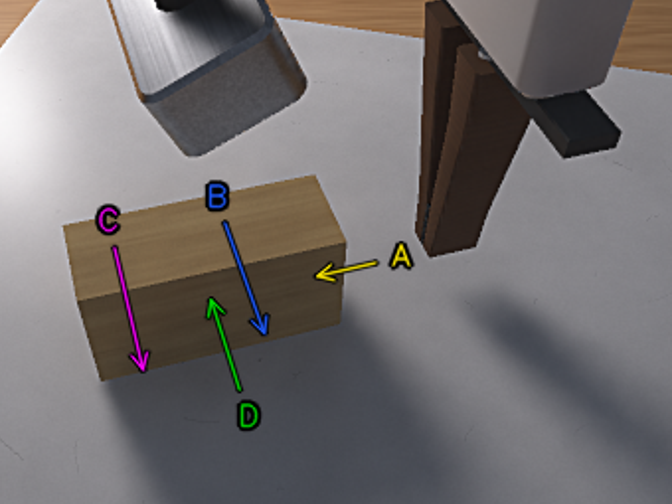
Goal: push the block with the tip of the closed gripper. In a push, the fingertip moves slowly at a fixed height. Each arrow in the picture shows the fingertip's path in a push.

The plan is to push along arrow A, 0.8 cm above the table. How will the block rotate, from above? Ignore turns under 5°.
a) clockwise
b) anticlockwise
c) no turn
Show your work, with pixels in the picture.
The push goes from (375, 262) to (317, 276).
In the picture, it goes mostly left.
The center of mass is at (208, 277). Projected to the push's height, it's at (211, 301).
The push's line passes through the center of mass.
Pushing left, through the center of mass, slides it with almost no turn.
Answer: c
